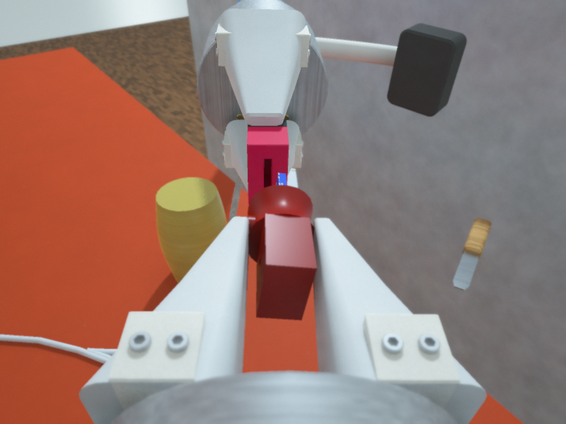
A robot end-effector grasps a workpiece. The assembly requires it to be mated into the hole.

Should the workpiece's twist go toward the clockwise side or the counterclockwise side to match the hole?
counterclockwise

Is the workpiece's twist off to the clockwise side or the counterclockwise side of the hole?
clockwise

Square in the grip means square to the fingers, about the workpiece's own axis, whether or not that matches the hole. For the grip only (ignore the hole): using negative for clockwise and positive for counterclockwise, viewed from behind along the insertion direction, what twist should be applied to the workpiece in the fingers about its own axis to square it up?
7.2°

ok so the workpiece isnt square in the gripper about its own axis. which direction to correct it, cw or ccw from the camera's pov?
ccw

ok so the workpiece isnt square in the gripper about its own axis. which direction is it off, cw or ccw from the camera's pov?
cw

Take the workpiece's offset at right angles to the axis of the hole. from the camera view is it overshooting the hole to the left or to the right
to the right

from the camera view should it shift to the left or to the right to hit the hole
to the left

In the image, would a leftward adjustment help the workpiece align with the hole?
Yes

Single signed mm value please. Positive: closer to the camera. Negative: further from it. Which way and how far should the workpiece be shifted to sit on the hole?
-4

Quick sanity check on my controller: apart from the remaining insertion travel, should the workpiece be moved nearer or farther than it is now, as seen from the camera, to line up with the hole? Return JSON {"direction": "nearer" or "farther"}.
{"direction": "farther"}

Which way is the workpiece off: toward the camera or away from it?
Toward the camera, 4 mm.
